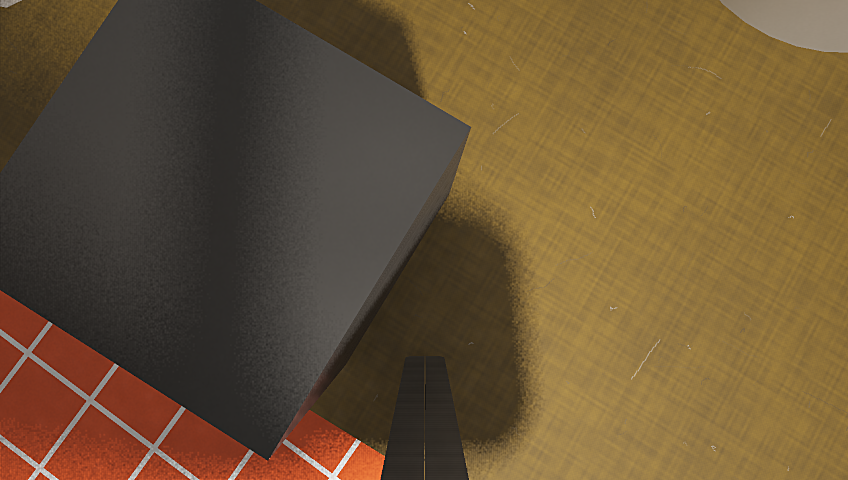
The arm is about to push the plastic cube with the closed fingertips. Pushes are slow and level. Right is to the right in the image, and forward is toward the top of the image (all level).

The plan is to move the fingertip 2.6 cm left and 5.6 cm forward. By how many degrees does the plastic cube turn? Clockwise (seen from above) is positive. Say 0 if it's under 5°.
-20
